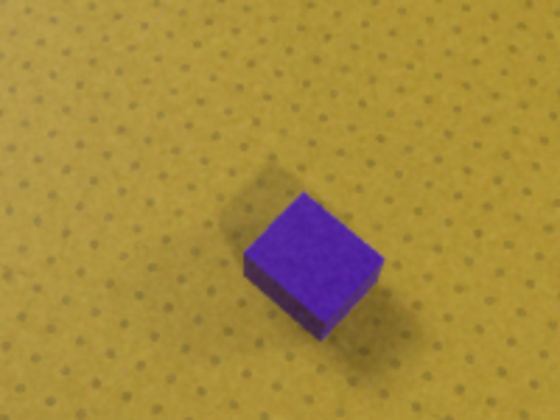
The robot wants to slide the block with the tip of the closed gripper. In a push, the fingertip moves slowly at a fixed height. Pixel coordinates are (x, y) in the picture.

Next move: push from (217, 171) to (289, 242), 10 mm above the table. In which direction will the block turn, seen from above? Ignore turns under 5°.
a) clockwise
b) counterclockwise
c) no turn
c
